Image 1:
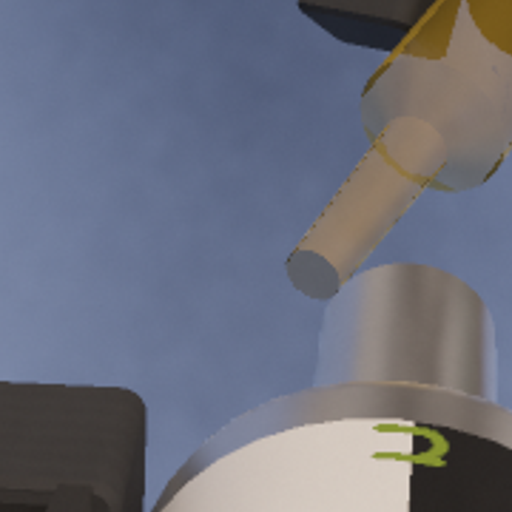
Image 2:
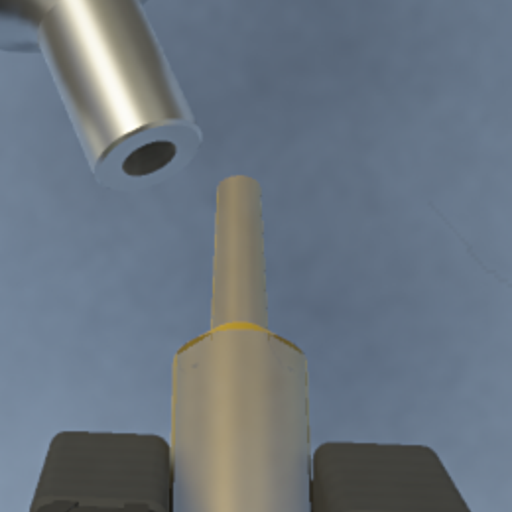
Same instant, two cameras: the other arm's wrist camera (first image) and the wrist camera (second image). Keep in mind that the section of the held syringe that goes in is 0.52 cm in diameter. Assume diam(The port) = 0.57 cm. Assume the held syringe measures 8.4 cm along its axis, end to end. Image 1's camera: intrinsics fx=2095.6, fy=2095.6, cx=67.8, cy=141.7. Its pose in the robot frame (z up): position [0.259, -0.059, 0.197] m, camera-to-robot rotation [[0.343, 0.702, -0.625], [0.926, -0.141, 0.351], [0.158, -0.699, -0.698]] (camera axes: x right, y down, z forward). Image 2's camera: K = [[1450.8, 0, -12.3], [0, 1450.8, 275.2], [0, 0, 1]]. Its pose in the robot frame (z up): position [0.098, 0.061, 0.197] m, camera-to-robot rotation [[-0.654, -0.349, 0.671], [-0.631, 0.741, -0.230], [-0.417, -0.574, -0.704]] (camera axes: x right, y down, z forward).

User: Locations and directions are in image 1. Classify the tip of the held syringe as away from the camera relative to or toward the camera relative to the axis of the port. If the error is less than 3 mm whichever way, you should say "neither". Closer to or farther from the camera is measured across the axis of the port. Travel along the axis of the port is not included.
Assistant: neither
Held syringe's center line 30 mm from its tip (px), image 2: (240, 463)
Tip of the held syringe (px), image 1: (312, 275)
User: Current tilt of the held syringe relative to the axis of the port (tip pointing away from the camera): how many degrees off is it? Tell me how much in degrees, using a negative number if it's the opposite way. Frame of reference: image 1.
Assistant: 10
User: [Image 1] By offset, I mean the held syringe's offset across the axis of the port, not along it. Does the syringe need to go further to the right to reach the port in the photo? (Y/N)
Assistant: Y
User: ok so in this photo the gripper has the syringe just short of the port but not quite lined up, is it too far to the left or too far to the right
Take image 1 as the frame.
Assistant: too far to the left
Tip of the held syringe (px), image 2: (238, 189)
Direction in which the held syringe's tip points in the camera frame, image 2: [0.10, -0.82, 0.57]
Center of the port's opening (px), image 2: (149, 158)
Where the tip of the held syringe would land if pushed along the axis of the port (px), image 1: (305, 325)
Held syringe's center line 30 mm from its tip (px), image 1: (481, 62)
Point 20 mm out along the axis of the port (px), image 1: (417, 192)
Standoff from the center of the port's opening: 7 mm
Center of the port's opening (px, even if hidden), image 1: (407, 334)
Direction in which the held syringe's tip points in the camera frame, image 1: [-0.52, 0.52, -0.67]
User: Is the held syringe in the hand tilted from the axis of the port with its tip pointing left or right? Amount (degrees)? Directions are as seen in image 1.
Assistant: Left, 21 deg
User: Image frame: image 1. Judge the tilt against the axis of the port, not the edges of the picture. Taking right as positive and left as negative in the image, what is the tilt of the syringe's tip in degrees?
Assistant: -21°
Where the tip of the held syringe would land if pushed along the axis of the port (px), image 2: (213, 136)
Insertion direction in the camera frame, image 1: [-0.18, 0.45, -0.87]
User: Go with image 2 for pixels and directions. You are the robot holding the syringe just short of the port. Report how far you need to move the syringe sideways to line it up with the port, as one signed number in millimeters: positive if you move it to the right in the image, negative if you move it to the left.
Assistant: -7 mm
